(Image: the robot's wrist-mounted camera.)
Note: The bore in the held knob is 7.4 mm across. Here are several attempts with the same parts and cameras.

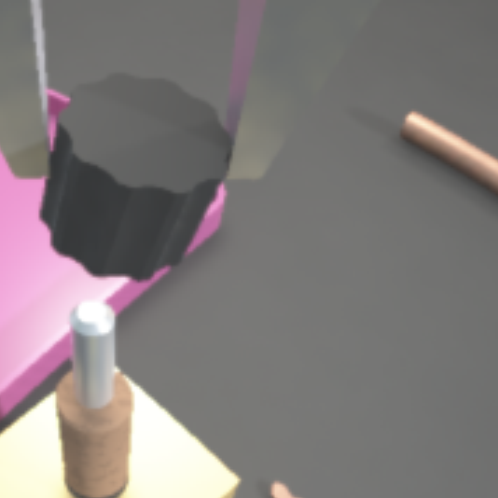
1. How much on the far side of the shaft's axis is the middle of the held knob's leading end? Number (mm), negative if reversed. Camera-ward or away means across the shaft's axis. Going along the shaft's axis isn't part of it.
-2.9

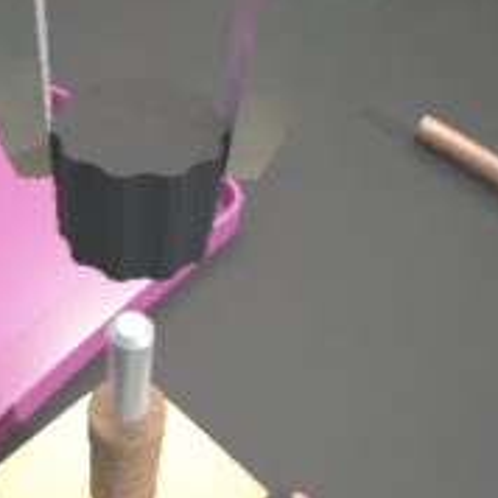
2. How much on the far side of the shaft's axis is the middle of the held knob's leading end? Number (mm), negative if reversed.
0.0

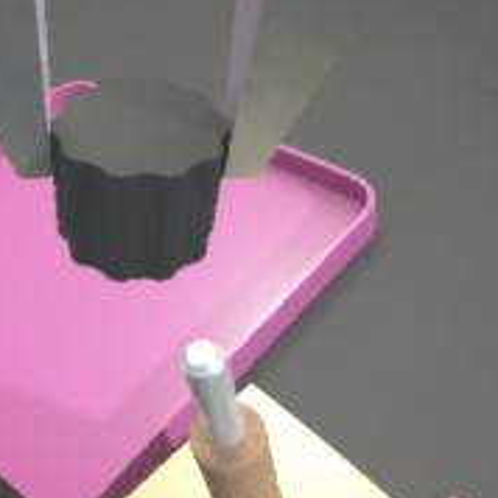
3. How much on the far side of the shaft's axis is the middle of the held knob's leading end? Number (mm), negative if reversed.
+2.6

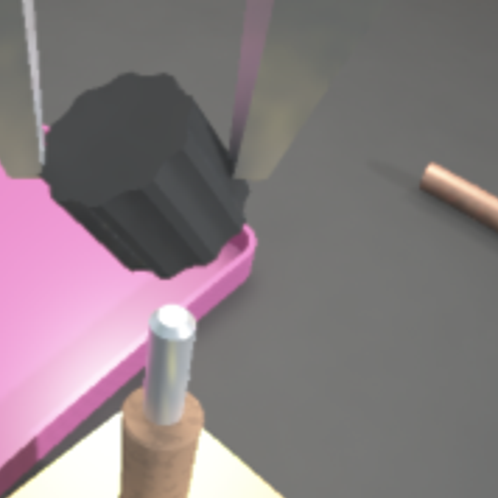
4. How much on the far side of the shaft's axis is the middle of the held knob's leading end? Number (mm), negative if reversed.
-2.1
